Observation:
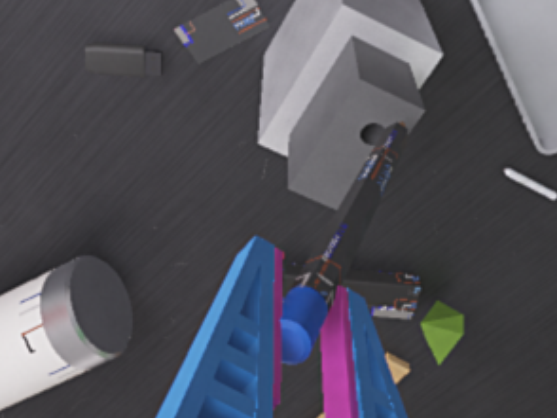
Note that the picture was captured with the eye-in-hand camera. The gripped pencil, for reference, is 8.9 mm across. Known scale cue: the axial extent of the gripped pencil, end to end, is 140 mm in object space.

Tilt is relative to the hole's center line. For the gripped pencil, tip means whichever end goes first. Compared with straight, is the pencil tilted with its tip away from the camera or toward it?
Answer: It's tilted with its tip away from the camera.
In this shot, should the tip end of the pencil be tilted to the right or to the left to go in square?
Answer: It should be tilted to the left.
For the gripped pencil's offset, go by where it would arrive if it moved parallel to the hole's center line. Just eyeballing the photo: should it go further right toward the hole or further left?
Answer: It should go further left.
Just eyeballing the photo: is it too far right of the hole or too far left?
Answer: It's too far right.
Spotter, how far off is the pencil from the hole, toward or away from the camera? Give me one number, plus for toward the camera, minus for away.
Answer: +4 mm
